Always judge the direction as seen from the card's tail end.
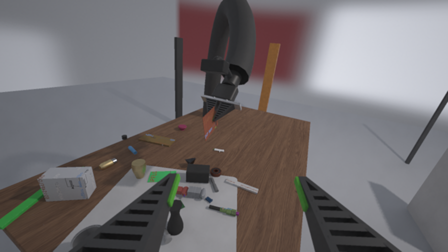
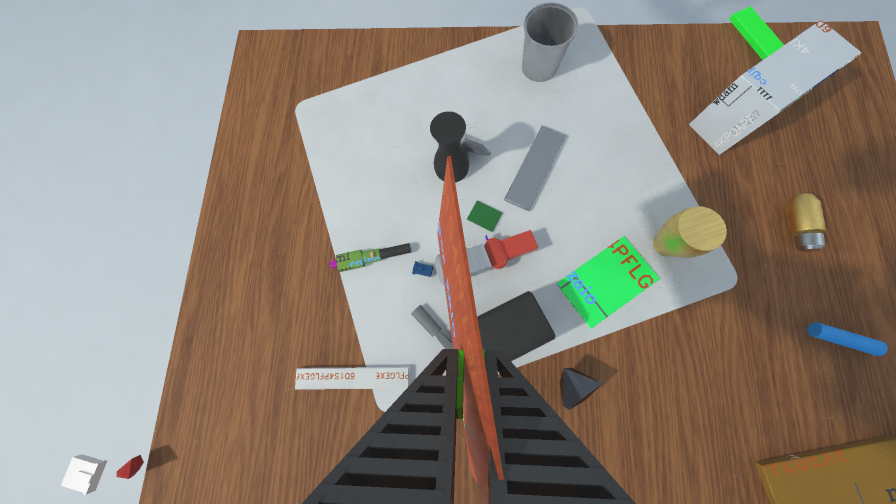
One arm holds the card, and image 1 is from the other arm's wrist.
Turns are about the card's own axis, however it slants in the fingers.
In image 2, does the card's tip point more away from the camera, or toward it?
Away

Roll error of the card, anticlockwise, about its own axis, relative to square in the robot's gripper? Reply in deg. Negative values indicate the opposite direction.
-8
